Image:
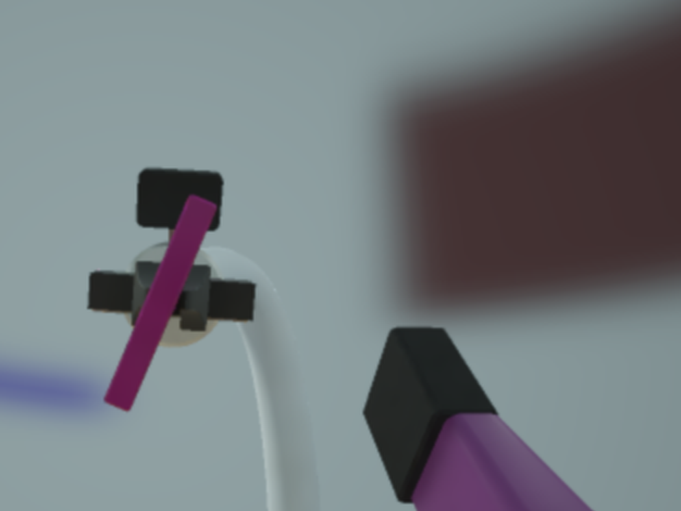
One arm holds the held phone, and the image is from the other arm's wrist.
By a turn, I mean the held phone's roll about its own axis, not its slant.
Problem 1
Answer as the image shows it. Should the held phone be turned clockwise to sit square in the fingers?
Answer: No

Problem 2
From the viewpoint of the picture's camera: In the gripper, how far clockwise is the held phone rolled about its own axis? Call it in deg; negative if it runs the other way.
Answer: 19

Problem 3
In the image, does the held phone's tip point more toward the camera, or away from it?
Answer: Toward

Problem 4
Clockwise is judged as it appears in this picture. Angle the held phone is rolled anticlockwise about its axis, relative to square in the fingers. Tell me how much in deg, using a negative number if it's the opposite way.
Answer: -19

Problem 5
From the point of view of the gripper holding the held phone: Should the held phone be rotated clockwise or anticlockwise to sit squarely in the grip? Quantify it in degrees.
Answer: Clockwise, 19 degrees
